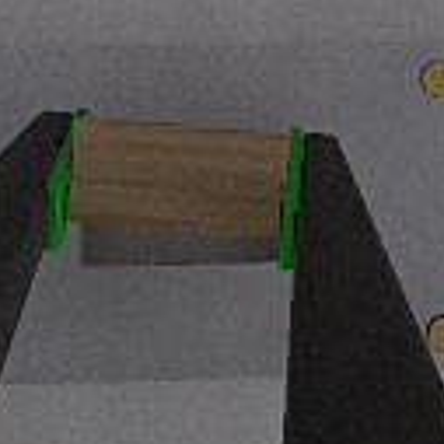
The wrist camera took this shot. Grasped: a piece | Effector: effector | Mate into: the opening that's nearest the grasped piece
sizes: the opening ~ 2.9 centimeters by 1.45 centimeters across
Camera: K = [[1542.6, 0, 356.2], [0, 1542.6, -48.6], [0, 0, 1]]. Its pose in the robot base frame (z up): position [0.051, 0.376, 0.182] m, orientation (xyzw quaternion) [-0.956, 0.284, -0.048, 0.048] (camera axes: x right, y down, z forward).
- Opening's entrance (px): (182, 212)
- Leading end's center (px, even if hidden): (188, 170)
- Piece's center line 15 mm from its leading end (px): (181, 175)
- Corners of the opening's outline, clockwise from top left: (79, 162), (285, 158), (286, 262), (79, 267)
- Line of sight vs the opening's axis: 3.8 degrees
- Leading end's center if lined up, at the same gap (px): (182, 213)
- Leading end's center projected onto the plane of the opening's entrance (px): (189, 170)
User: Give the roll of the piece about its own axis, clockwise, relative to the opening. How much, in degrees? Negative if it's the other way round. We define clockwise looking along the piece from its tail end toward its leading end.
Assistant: 5.8
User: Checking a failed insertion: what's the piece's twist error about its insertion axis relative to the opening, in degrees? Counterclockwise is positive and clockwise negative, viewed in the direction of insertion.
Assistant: -5.8°
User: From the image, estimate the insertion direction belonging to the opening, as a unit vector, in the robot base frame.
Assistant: [0.00, 0.00, -1.00]
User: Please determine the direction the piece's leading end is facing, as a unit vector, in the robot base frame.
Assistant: [0.03, 0.01, -1.00]
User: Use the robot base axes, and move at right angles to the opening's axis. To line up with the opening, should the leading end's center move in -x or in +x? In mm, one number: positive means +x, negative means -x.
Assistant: -3.9
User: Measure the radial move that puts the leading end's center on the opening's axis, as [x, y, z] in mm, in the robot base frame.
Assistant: [-3.9, -4.5, 0.0]
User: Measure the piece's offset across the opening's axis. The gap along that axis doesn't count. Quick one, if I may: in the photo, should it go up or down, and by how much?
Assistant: Down, 6.0 mm
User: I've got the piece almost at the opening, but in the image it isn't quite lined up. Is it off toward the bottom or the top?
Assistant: top
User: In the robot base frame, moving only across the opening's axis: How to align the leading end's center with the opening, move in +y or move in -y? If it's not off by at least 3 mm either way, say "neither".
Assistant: -y
